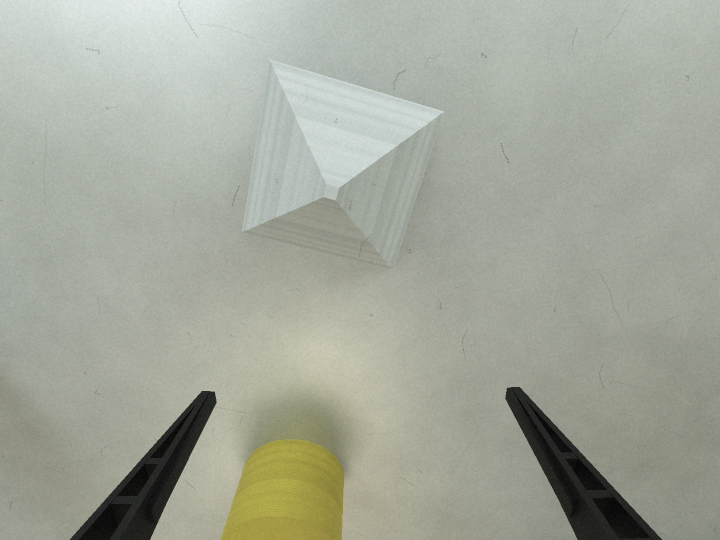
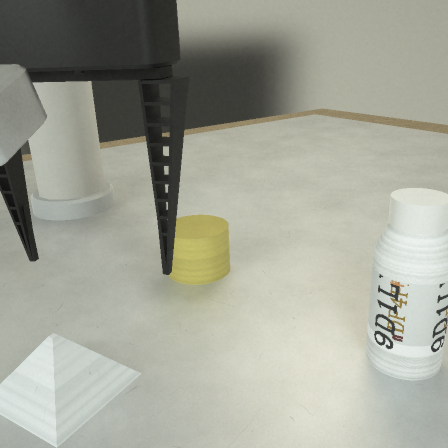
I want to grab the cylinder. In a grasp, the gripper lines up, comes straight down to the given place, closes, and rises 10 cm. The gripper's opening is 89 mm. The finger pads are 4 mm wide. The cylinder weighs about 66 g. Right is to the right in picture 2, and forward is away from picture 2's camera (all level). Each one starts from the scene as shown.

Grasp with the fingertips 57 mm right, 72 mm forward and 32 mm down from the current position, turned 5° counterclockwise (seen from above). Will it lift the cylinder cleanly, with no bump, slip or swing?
Yes.

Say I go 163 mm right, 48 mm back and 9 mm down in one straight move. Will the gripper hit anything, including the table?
Yes.
